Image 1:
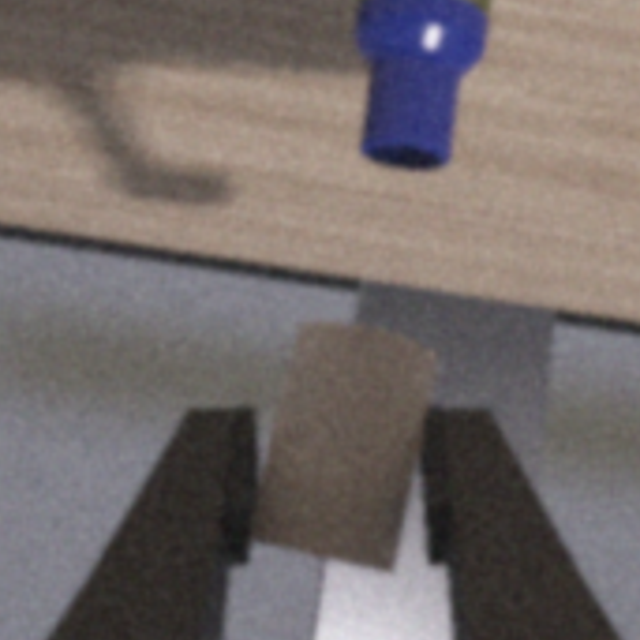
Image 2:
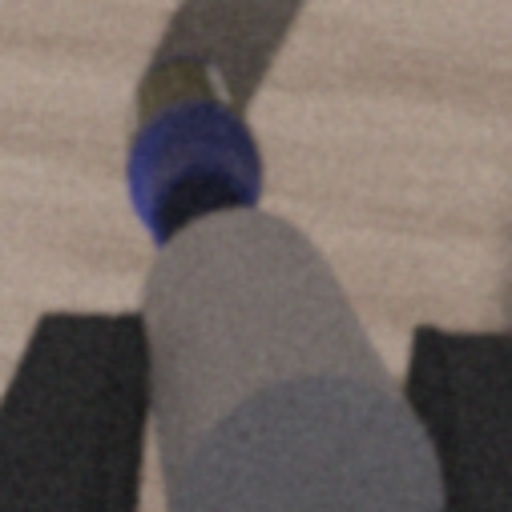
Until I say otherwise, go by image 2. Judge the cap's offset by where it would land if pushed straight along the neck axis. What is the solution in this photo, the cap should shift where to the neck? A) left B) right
A

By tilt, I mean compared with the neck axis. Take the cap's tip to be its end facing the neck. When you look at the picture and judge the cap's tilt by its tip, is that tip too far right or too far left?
The tip is too far left.

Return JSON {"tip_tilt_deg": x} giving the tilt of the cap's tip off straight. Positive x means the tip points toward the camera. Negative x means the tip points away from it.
{"tip_tilt_deg": 5.5}

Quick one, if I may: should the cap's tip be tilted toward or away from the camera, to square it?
Away
